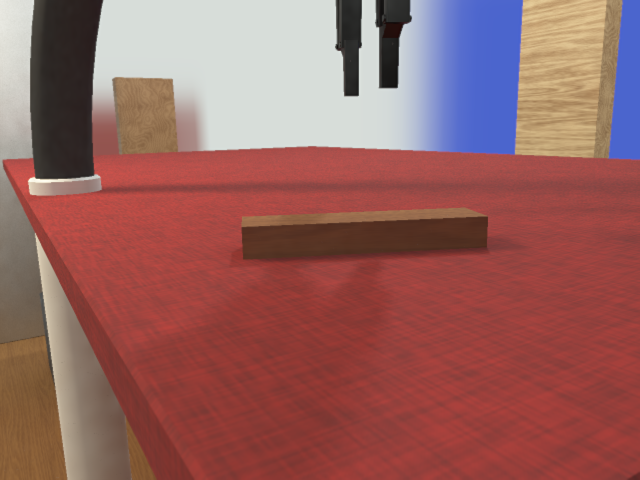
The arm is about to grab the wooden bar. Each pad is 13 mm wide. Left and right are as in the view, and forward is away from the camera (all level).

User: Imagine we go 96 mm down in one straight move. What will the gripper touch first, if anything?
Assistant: Nothing
